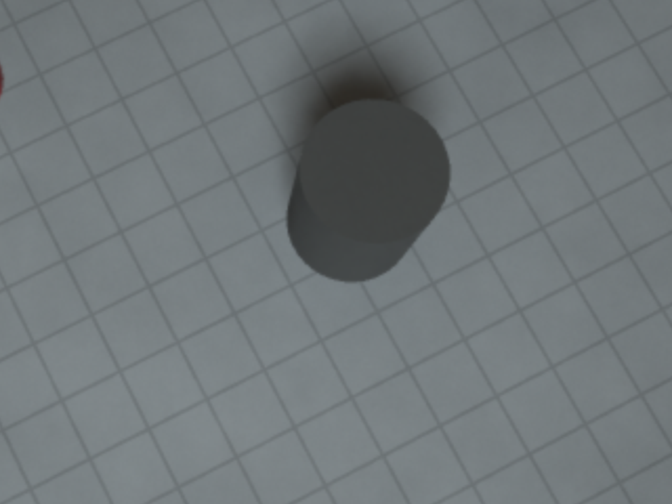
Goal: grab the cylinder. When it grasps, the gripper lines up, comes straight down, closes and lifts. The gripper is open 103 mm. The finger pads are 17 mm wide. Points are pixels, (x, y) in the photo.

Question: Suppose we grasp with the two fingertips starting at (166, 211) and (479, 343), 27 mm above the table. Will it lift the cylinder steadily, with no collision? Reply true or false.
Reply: false
